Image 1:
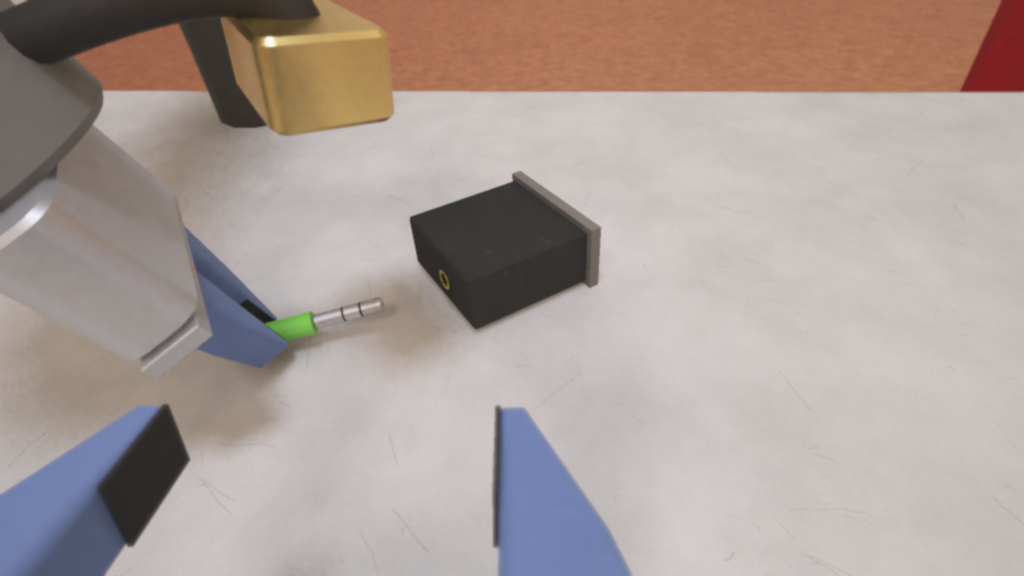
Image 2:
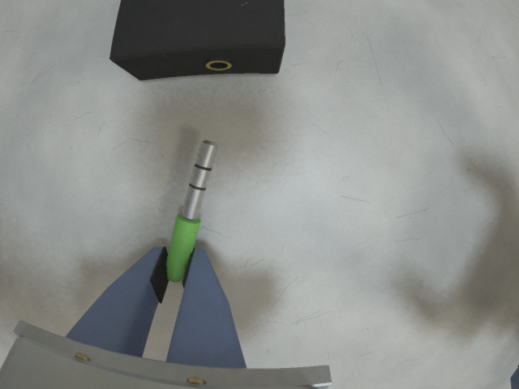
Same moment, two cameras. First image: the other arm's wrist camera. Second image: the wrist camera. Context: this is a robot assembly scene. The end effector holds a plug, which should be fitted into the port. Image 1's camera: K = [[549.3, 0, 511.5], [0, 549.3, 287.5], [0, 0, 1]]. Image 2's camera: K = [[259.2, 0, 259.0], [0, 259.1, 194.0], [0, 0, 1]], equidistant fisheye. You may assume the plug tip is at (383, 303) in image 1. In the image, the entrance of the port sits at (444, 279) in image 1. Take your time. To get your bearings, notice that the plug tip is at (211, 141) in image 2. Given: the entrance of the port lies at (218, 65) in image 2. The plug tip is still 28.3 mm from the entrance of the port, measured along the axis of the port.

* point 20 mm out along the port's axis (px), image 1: (402, 296)
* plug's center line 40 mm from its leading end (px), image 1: (290, 328)
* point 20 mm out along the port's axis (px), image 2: (216, 117)
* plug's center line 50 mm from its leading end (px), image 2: (178, 261)
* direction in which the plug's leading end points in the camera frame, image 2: [0.32, -0.93, -0.20]
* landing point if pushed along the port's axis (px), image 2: (213, 67)
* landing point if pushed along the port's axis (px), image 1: (442, 279)
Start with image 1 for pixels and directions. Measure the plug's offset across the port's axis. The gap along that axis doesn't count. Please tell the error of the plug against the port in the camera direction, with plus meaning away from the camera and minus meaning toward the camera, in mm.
+2.6 mm
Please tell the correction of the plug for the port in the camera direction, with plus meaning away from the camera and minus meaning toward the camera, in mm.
-2.6 mm
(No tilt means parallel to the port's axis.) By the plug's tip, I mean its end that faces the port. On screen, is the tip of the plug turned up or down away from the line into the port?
down
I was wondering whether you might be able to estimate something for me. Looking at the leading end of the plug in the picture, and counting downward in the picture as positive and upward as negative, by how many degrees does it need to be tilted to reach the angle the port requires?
-6.9°
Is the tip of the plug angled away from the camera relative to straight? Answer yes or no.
no
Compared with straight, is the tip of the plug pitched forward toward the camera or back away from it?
The tip is pitched forward toward the camera.
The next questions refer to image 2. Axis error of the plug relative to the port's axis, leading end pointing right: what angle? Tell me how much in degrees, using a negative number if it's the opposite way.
16.9
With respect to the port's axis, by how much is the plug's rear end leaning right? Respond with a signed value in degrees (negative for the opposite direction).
-16.9
